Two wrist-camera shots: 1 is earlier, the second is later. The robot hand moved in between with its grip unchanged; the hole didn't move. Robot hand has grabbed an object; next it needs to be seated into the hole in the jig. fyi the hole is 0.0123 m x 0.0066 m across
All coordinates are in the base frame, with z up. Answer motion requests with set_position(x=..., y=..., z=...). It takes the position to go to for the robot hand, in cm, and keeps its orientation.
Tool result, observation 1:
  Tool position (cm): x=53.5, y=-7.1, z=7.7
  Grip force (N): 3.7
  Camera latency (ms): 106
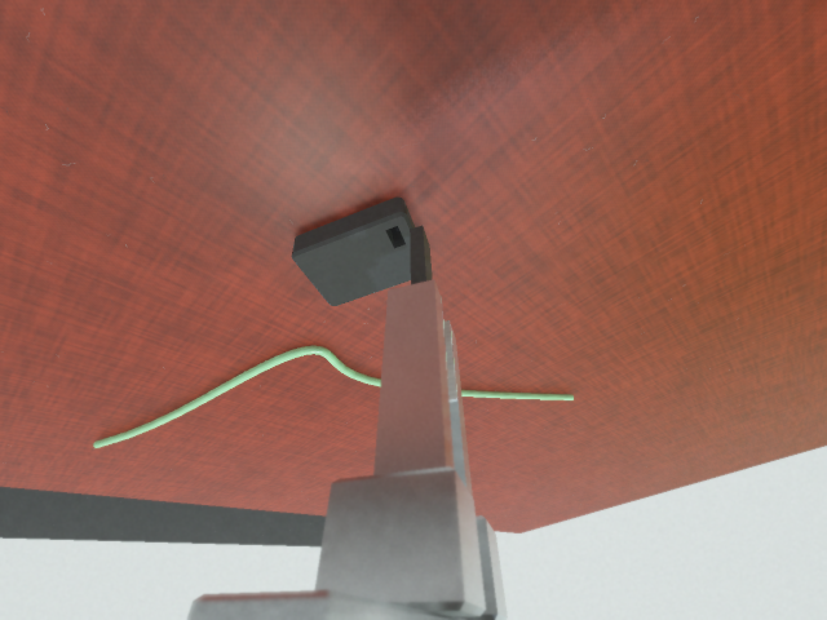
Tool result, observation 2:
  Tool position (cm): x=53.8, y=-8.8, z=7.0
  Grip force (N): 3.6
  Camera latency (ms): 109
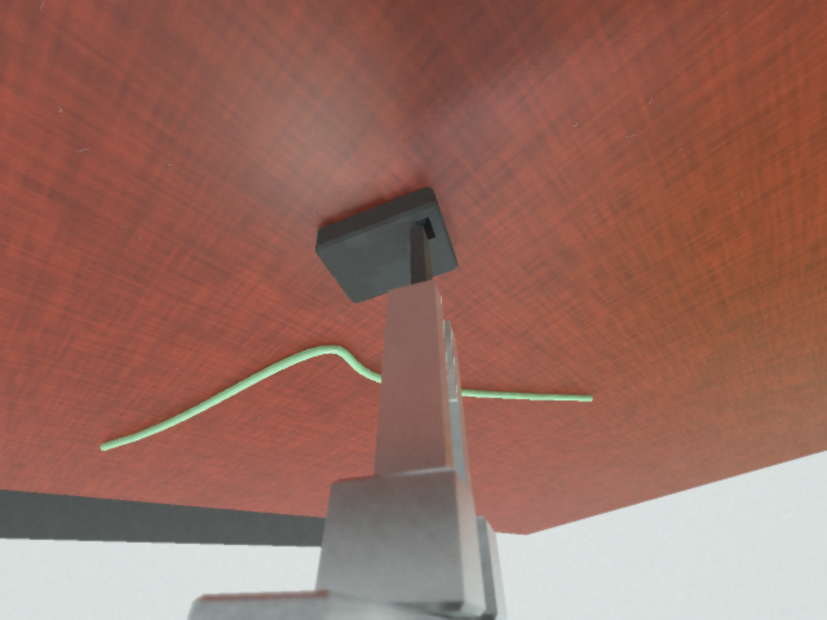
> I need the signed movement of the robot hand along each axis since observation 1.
x=0.3, y=-1.7, z=-0.7
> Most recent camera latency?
109 ms
